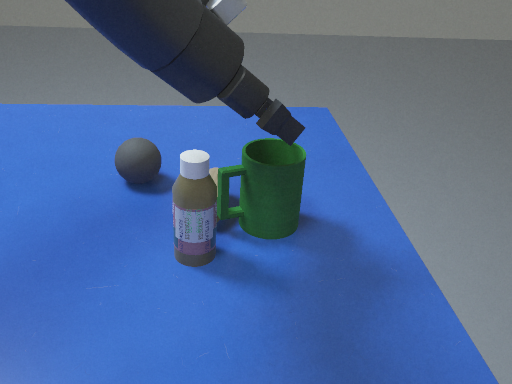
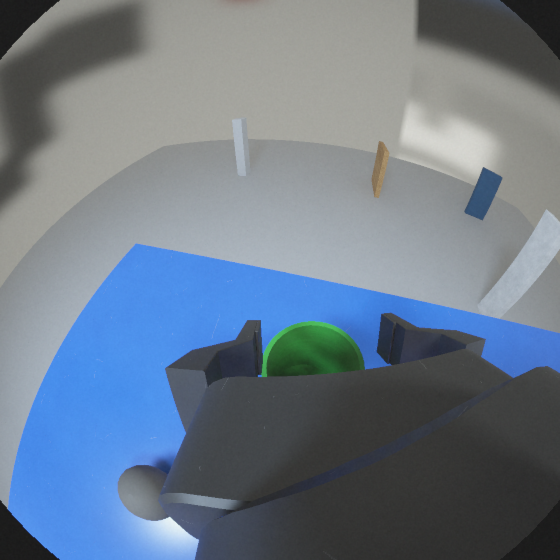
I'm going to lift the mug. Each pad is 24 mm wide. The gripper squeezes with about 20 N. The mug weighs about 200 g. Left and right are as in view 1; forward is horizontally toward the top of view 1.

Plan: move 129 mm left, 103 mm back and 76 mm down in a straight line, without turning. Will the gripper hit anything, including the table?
No
